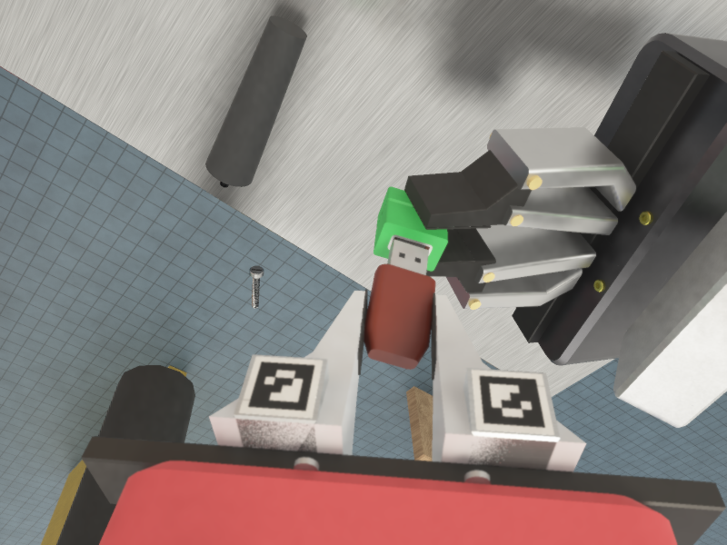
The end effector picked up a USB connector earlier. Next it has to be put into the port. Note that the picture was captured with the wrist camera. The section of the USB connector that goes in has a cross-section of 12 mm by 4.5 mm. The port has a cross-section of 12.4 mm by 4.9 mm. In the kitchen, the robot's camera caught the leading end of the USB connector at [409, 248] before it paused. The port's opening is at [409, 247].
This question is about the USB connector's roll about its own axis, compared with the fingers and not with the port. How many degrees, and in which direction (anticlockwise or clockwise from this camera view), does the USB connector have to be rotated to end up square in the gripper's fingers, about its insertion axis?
17.0°, anticlockwise

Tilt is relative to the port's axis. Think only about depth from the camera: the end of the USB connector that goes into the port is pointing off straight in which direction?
Toward the camera

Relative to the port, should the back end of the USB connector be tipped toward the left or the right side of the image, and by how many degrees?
Toward the right side, 4.7 degrees

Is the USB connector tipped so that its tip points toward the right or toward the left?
Its tip points toward the right.

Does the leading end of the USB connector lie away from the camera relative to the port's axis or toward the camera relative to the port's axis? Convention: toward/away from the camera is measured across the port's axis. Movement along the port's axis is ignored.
toward
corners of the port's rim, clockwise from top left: [394, 236], [430, 247], [425, 258], [389, 247]
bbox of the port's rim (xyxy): [389, 236, 430, 258]
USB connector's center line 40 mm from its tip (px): [393, 355]
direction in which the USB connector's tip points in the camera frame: [0.16, -0.78, 0.60]
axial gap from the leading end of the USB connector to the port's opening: 3 mm
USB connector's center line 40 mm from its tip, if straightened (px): [406, 338]
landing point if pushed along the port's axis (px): [409, 242]
